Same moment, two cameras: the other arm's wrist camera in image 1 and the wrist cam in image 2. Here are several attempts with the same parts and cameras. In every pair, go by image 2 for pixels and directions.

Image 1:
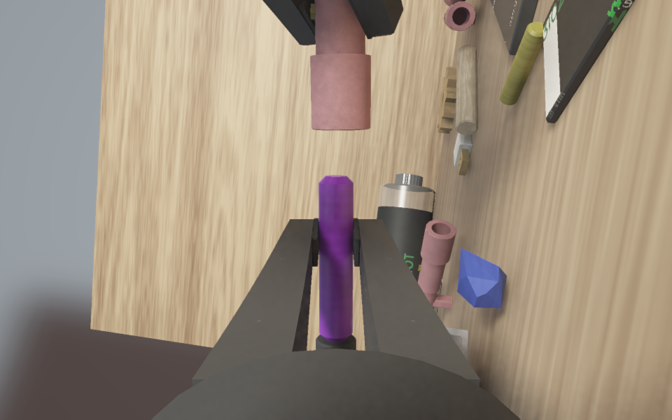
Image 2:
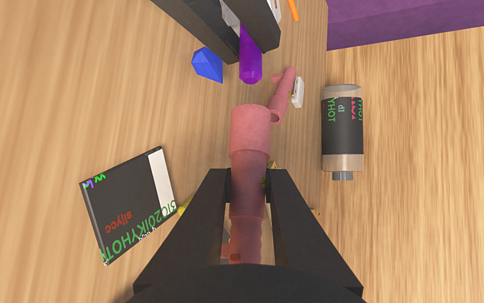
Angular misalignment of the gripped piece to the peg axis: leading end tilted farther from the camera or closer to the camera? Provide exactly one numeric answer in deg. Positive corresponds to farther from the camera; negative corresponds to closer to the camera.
4
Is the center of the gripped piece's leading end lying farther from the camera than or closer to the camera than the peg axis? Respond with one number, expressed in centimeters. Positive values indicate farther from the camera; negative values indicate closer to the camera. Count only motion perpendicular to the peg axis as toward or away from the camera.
0.31
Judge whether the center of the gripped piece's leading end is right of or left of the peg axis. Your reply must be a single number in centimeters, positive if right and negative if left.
0.02
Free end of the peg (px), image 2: [250, 81]
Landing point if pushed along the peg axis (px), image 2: [251, 84]
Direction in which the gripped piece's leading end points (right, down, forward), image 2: [0.05, -0.93, 0.35]

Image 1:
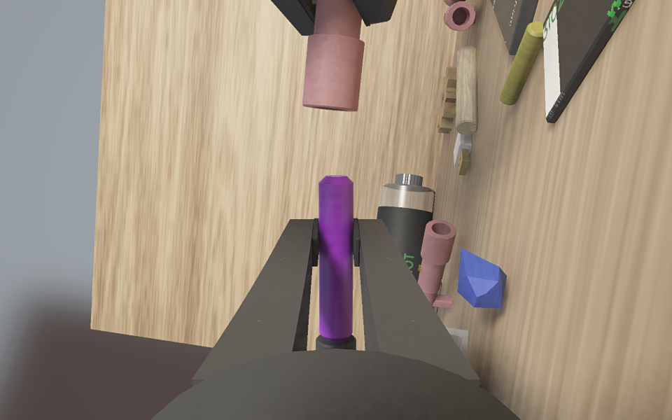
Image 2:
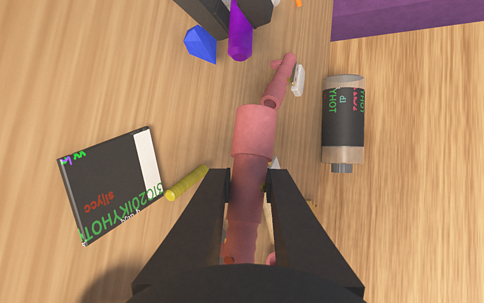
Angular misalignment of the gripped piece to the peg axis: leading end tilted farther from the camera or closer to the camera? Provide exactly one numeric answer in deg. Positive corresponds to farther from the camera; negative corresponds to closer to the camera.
-3
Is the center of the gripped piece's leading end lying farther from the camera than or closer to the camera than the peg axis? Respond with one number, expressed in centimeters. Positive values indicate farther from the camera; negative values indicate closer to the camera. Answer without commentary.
0.87
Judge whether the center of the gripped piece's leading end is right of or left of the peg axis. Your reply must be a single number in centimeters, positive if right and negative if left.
0.82
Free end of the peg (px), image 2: [239, 57]
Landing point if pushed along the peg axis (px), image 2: [258, 68]
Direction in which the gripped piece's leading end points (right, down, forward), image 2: [0.13, -0.97, 0.21]

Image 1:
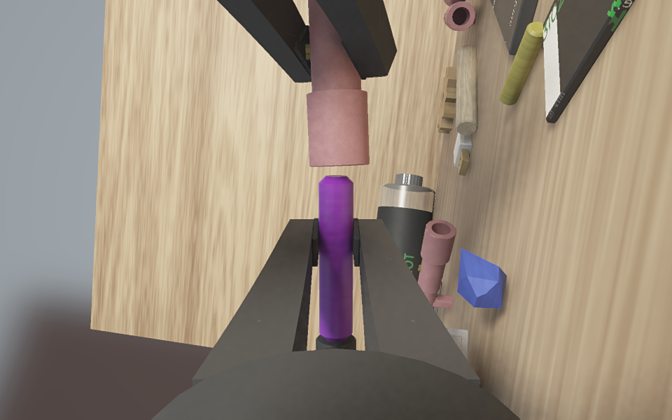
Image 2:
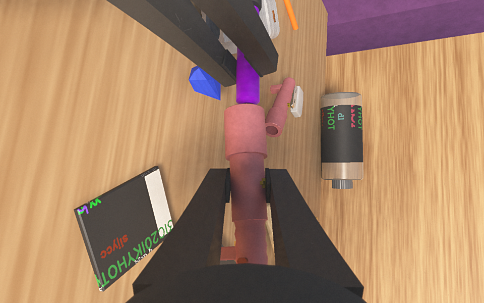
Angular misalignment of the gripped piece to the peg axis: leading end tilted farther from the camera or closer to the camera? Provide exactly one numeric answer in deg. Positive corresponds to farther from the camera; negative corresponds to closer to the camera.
-1
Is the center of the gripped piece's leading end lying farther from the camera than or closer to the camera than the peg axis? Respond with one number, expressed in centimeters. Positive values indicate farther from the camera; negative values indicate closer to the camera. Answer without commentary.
-0.04
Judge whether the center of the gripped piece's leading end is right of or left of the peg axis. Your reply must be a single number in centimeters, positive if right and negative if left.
-0.15
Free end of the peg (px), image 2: [247, 105]
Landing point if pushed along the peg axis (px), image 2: [244, 105]
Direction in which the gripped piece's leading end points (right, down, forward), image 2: [-0.05, -0.96, 0.27]

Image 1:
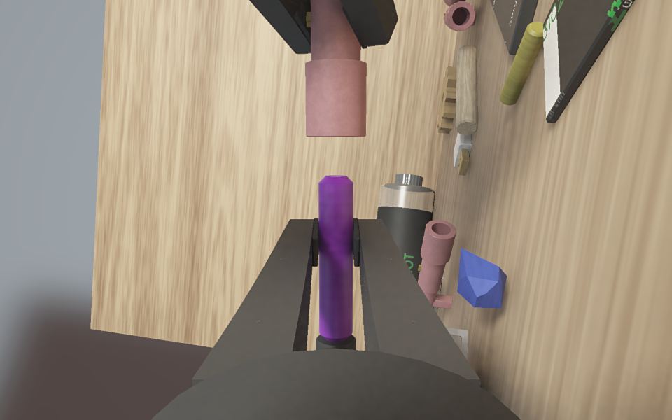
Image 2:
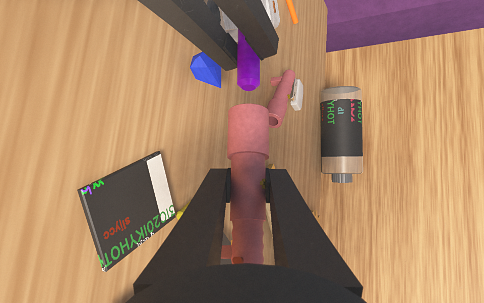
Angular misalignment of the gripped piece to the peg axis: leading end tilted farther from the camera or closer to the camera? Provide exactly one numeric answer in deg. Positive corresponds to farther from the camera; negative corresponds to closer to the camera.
0
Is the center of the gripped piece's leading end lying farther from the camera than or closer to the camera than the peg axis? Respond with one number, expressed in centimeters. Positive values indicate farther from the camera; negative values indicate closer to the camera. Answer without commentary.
0.00
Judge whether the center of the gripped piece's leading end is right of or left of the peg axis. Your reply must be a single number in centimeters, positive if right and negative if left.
0.00
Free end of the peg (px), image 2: [248, 87]
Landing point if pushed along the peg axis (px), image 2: [248, 87]
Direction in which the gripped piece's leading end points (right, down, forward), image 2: [0.01, -0.96, 0.29]
